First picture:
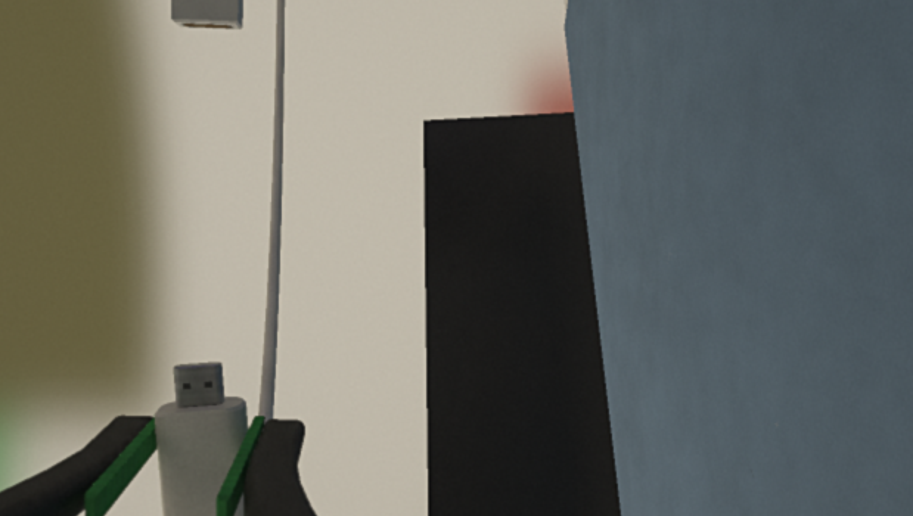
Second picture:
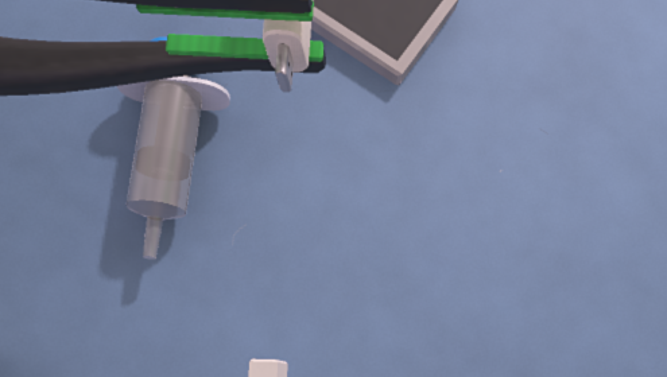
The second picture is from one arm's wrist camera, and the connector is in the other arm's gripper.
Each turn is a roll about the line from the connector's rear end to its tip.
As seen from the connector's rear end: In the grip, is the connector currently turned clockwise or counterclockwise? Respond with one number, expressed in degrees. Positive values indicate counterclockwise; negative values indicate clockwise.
0
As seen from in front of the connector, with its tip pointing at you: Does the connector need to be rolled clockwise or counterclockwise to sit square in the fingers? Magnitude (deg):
0 degrees
